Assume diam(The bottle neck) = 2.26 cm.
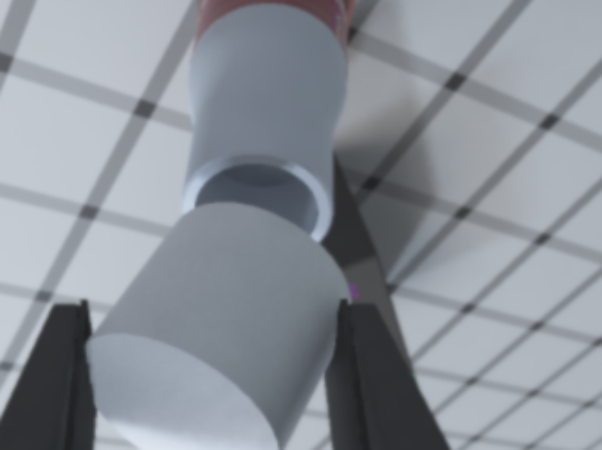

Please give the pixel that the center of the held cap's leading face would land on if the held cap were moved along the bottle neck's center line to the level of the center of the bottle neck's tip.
[263, 205]

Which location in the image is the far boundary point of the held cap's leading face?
[253, 342]

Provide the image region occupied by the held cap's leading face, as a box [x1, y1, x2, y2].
[169, 201, 352, 351]

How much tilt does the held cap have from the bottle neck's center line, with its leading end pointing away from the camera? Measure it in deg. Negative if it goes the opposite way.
-2

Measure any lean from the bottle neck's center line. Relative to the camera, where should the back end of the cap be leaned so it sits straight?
Toward the camera

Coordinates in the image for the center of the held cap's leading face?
[257, 281]

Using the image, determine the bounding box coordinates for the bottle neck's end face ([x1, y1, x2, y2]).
[183, 154, 329, 264]

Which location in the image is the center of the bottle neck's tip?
[256, 213]

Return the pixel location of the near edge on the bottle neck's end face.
[260, 154]

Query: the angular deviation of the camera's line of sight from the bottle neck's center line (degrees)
42

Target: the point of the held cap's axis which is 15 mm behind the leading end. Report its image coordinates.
[208, 360]

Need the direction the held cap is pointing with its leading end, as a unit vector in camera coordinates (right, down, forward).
[0.45, -0.70, 0.55]

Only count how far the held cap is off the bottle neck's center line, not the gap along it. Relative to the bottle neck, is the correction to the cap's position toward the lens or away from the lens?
Away from the lens

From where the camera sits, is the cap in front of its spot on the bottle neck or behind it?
in front
